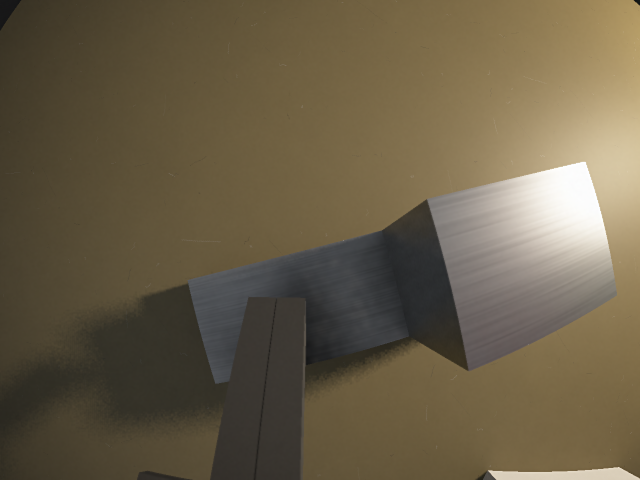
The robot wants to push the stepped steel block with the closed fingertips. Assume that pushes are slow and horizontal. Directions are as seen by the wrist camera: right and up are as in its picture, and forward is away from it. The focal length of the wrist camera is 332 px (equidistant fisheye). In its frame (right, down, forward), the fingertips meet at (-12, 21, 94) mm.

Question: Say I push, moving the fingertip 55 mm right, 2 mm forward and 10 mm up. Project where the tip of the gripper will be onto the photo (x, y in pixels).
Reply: (458, 276)

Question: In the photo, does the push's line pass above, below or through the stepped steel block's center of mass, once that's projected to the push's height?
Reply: Through it

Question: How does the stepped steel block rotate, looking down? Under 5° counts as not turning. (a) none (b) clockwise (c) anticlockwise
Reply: a
